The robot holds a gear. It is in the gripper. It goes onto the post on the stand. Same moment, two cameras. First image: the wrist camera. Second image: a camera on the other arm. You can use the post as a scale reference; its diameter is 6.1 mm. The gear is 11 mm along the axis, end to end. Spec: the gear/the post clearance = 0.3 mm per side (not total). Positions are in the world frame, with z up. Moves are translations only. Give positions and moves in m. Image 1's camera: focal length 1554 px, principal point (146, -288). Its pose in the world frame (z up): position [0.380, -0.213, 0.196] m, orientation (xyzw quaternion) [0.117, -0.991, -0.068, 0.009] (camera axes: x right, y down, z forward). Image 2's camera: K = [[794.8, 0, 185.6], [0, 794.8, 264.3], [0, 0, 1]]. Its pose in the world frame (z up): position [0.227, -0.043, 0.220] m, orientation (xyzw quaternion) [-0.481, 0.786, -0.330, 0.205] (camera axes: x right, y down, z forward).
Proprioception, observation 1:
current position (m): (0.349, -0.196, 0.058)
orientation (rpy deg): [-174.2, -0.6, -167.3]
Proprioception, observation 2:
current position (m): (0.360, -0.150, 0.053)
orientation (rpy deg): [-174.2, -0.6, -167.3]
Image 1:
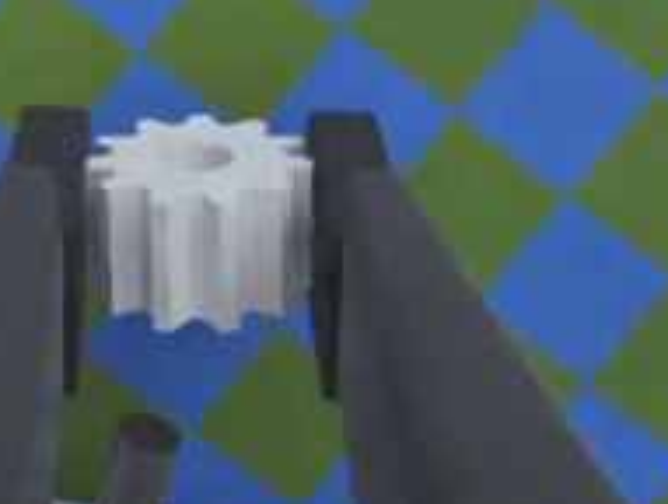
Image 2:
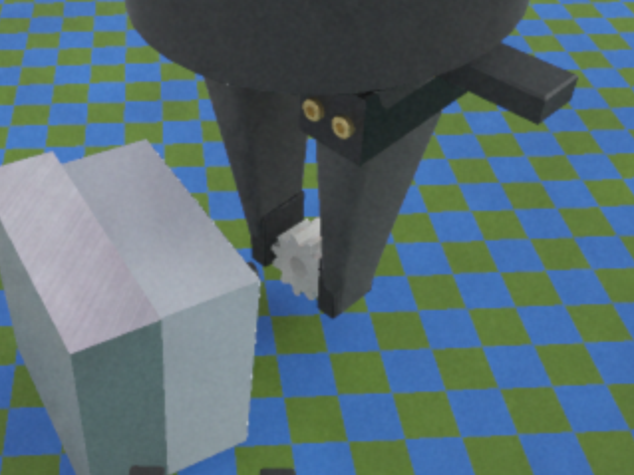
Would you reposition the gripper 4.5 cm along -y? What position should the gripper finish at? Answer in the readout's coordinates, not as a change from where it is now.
(0.360, -0.195, 0.053)

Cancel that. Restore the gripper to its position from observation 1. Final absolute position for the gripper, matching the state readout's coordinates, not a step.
(0.349, -0.196, 0.058)
